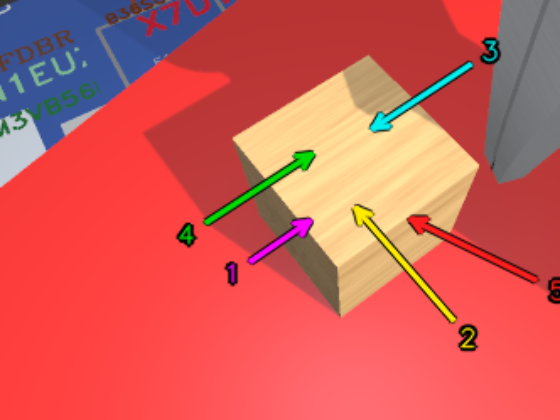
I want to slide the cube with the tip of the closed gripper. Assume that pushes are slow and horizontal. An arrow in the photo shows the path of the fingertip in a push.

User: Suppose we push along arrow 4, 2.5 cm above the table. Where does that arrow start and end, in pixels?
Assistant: From [206, 222] to [311, 154]

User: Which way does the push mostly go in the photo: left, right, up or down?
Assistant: right

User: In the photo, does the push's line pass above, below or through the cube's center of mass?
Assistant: Above it

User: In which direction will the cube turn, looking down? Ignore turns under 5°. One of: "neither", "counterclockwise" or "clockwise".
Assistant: clockwise
